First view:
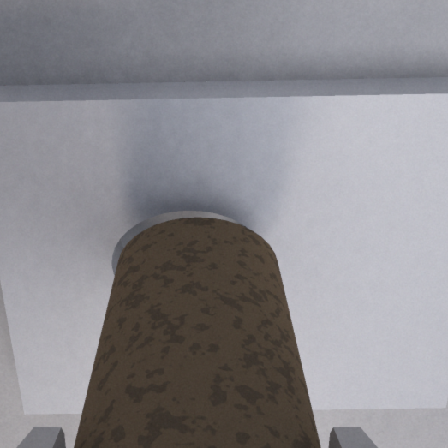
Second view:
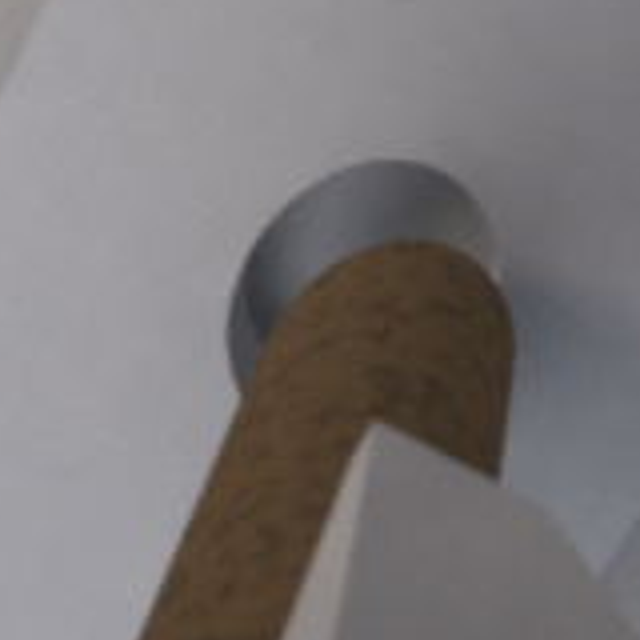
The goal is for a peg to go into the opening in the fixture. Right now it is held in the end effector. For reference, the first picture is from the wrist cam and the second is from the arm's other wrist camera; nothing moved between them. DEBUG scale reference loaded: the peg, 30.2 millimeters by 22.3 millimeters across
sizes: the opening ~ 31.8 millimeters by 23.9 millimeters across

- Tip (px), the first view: [197, 270]
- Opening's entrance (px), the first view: [189, 263]
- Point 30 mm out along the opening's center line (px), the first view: [187, 354]
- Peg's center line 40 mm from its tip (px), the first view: [197, 436]
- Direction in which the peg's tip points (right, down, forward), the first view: [0.00, -0.45, 0.89]
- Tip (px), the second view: [379, 385]
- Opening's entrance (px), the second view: [360, 310]
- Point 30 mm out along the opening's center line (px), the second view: [332, 449]
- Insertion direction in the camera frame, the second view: [0.10, -0.40, 0.91]
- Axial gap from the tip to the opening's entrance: 10 mm
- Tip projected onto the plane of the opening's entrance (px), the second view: [386, 344]
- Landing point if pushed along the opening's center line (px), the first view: [197, 247]
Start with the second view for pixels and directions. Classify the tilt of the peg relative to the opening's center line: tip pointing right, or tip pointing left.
Right
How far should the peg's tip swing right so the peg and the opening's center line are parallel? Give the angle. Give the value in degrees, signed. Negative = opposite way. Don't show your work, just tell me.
-2
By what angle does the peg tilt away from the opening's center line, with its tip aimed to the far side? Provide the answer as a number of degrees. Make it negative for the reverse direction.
1
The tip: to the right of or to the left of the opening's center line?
Right
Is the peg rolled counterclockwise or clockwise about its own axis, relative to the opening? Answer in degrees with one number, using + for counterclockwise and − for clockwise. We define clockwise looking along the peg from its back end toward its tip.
-1
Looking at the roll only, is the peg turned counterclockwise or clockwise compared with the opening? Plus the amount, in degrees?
Clockwise, 1°
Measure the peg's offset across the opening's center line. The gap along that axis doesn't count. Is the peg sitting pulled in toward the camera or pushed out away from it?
Pushed out away from the camera, 3 mm.
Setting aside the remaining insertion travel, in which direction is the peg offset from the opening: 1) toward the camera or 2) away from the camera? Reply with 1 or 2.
2
